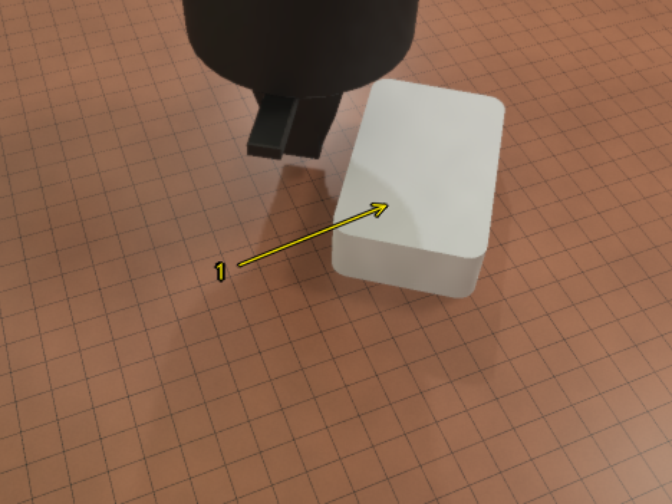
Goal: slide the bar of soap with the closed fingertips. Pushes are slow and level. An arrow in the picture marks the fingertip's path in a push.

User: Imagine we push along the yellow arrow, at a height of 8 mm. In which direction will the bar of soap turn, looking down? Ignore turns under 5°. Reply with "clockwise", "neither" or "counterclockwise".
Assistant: counterclockwise
